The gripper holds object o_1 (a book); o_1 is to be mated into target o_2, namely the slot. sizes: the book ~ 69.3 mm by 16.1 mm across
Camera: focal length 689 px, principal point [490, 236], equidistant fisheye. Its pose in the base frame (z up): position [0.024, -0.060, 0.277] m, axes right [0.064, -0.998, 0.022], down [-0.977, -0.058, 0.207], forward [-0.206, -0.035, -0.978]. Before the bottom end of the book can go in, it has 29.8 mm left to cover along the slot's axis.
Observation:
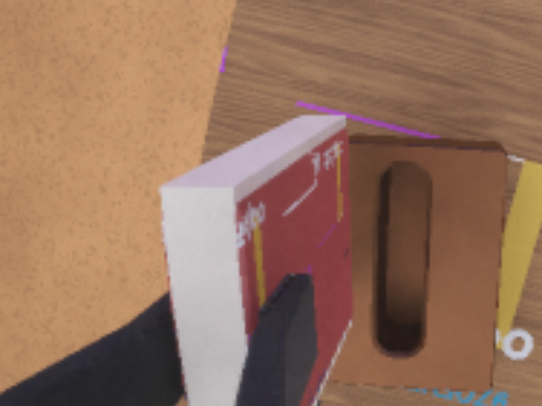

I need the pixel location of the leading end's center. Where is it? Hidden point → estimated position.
[326, 225]

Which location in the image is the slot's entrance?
[400, 263]

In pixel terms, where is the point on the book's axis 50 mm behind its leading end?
[281, 281]

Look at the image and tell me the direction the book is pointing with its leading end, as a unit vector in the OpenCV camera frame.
[0.00, -0.29, 0.96]

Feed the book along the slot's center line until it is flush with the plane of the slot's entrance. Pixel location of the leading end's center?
[343, 209]

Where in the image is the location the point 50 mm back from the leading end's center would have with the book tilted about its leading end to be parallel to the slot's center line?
[284, 264]

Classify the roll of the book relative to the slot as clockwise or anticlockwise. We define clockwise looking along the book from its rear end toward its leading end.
Anticlockwise

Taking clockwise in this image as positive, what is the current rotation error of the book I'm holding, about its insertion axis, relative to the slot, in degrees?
-2.0°

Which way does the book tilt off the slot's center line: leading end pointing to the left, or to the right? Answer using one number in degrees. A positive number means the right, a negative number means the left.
1.1

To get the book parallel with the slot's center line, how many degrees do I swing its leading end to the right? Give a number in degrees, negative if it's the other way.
-1.1

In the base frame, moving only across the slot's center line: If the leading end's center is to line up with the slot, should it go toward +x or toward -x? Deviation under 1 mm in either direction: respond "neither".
-x

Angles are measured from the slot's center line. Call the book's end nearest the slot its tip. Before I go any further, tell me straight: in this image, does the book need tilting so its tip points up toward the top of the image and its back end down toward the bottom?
No

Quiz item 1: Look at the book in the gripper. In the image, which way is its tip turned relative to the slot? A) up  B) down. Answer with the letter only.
A

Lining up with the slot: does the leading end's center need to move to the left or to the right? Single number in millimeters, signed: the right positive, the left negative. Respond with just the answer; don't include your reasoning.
20.1

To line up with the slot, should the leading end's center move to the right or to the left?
Right

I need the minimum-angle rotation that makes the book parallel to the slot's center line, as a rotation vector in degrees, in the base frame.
[1, 5, 0]

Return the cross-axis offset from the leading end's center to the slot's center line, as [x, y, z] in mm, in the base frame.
[-18.6, -21.3, 0.0]

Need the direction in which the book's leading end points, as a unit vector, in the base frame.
[0.09, -0.01, -1.00]

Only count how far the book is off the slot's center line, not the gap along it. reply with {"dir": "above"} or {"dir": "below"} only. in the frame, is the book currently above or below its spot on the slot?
{"dir": "above"}
